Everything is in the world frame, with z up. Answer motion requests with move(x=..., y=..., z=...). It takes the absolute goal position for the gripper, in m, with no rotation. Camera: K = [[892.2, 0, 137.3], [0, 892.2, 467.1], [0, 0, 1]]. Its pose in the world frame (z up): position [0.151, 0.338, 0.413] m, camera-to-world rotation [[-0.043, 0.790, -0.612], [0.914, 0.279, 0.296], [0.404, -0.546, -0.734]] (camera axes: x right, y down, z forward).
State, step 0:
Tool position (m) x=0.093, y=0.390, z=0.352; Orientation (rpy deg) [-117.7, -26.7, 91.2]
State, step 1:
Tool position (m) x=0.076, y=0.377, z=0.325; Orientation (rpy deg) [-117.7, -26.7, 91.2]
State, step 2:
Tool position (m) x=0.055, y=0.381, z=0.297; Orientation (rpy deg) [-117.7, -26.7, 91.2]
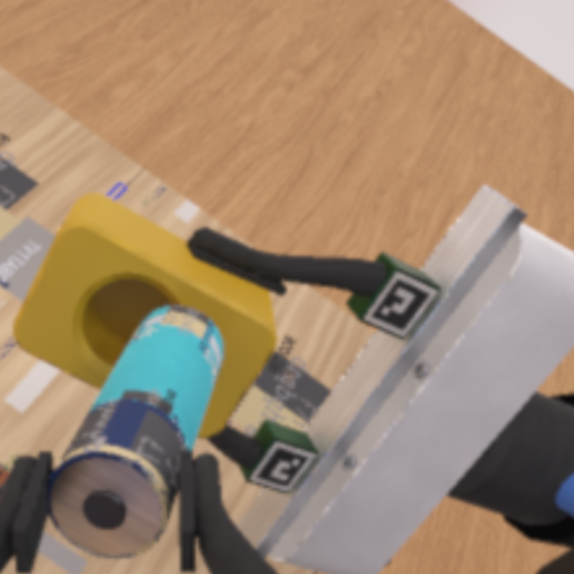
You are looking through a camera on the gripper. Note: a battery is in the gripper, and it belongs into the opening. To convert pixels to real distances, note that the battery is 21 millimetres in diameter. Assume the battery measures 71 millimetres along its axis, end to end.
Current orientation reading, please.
[-117.7, -26.7, 91.2]

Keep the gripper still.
move(x=0.055, y=0.381, z=0.297)

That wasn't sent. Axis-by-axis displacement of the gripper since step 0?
x=-0.038, y=-0.009, z=-0.055

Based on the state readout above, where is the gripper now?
x=0.055, y=0.381, z=0.297
